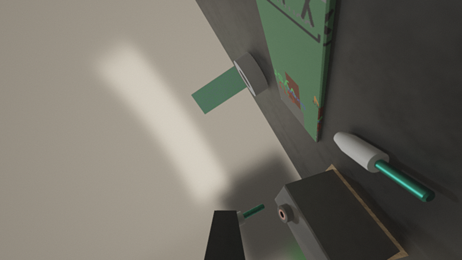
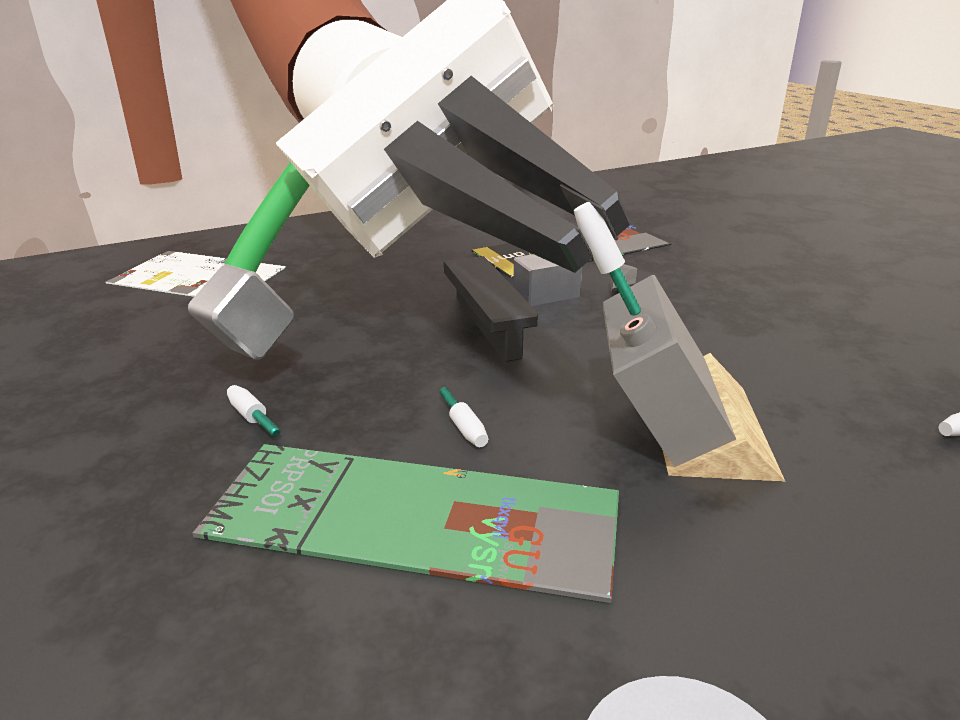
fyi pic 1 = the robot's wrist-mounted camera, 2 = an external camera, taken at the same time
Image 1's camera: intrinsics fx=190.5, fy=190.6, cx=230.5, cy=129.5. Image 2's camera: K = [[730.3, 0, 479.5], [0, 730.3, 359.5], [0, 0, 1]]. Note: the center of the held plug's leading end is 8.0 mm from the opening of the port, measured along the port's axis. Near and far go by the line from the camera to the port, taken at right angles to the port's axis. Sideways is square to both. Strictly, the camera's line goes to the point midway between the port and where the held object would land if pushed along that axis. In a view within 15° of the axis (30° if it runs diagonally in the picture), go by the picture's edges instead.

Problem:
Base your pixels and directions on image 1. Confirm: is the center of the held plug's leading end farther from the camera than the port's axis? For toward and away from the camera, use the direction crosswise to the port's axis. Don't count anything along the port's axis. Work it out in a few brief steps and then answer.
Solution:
Image 1: tip at (263, 206), port at (282, 214)
Image 2: tip at (636, 313), port at (633, 323)
Let g be the gap along the axis, d the offset away from image 1's camera, and s the offset downward in image 1
s ≈ -9.3 mm
In image 1 it looks 10.0 mm out along the axis: 0.89 g + 0.46 d + 0.02 s = 10.0
In image 2 it looks 2.6 mm across the axis (right is positive): 0.93 d + 0.37 s = 2.6
Solving: g = 8.1 mm, d = 6.5 mm
So: Yes

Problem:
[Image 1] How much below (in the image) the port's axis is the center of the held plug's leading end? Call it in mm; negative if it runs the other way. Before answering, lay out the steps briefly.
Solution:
Tip at (263, 206), port at (282, 214)
Gap along the axis ≈ 8.0 mm
Pushed straight in, it lands at (272, 202)
Its miss has a component of 14.2 px up in the image
Scale that way ≈ 1.53 px/mm
Offset = 14.2 / 1.53 = 9.3 mm
So: -9.3

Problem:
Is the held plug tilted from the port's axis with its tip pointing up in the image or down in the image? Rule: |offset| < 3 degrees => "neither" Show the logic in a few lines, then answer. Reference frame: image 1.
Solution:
Tip at (263, 206)
20 mm back along its center line: (239, 218)
If it were straight, that would be at (238, 214)
The difference has a component of 3.8 px down in the image
At about 1.57 px/mm, that's 3.8 / 1.57 = 2.4 mm
Its rear end leans asin(2.4 / 20) = 7° that way, so its tip points up in the image
So: Up
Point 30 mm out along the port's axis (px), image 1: (243, 229)
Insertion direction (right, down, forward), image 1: [0.92, -0.17, 0.34]
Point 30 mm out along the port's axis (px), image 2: (590, 255)
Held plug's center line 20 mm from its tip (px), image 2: (610, 261)
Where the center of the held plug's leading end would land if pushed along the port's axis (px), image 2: (648, 331)
